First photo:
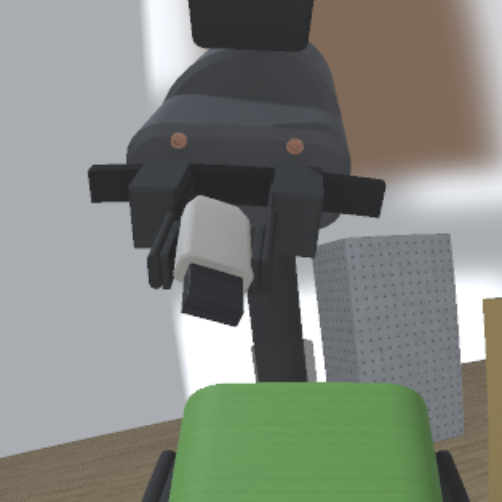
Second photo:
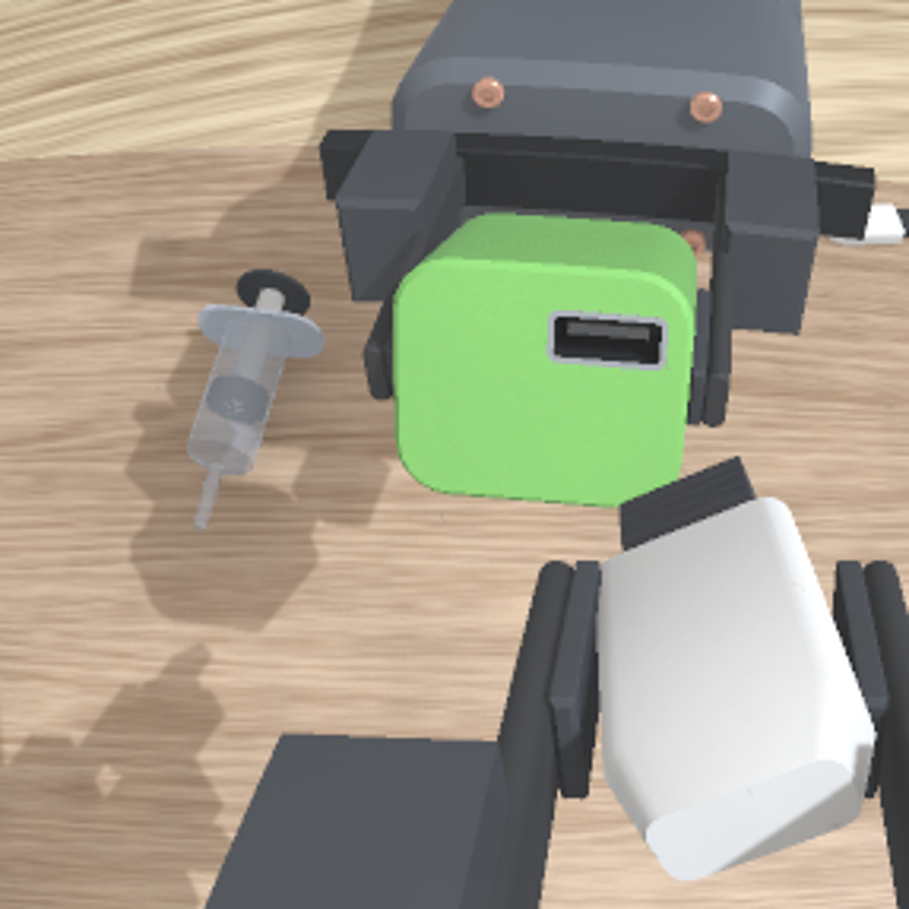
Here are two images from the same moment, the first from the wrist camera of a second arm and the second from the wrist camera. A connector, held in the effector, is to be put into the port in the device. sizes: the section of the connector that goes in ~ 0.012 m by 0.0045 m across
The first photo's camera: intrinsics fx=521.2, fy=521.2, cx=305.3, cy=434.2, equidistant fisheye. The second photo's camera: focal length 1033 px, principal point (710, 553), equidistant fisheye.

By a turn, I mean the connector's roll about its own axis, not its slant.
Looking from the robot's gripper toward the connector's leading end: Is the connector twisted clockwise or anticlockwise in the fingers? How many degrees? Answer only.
Anticlockwise, 21 degrees

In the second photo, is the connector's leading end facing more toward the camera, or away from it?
Away

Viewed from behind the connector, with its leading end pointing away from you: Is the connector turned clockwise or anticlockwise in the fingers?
Anticlockwise
